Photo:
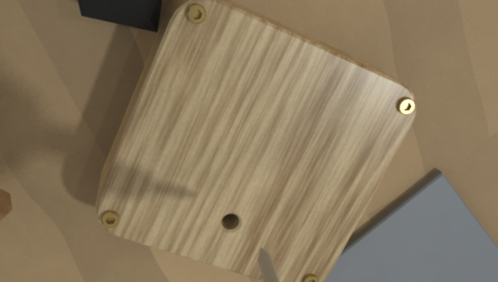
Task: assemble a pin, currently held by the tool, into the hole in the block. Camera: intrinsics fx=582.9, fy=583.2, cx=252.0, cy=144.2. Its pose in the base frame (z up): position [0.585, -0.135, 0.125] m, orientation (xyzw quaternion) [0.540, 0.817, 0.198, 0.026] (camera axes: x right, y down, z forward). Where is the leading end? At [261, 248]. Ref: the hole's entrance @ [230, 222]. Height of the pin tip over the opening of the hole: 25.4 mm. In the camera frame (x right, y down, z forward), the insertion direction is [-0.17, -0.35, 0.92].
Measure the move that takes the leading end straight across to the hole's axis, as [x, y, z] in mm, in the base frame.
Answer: [7.2, -1.5, 0.0]
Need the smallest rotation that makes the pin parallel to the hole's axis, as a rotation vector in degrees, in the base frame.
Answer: [-3, 1, 0]
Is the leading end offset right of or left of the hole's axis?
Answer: right
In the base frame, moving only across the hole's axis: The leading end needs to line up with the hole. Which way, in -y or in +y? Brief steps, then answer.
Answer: Move right ≈ -5.8 mm, along [-0.65, 0.76, 0.00]
Move away from the camera ≈ 4.5 mm, along [0.76, 0.65, 0.00]
y: -5.8 × 0.76 + 4.5 × 0.65 = -1.5 mm
Final answer: -y
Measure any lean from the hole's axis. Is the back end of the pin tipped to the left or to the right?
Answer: left
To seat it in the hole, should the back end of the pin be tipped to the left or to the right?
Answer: right
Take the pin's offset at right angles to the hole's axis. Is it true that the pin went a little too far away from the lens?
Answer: No
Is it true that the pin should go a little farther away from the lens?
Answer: Yes
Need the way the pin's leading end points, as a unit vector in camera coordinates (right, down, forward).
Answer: [-0.13, -0.32, 0.94]
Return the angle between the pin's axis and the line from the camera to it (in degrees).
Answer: 30
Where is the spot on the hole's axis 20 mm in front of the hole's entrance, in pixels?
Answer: [241, 258]
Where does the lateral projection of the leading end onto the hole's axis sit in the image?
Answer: [244, 270]
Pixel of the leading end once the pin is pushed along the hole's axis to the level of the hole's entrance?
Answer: [245, 203]
